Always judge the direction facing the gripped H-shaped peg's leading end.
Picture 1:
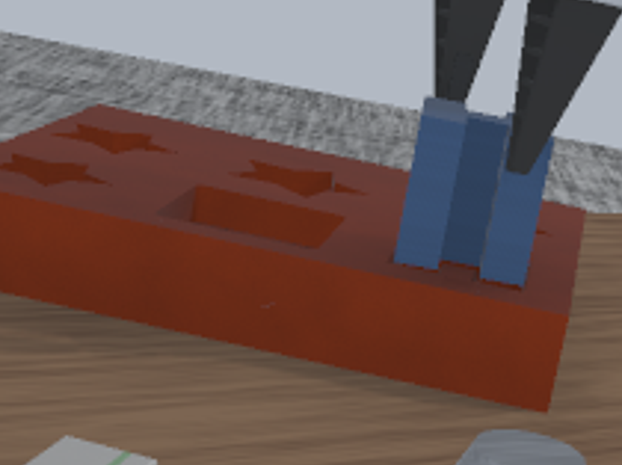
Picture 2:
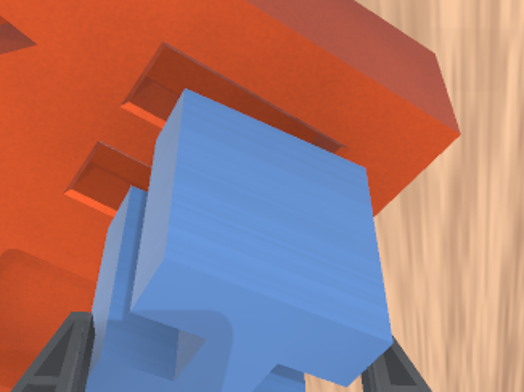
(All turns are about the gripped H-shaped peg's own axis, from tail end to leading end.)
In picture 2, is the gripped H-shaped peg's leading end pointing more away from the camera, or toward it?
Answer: away
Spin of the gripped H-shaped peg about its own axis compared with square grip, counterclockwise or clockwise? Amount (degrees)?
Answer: 26 deg counterclockwise
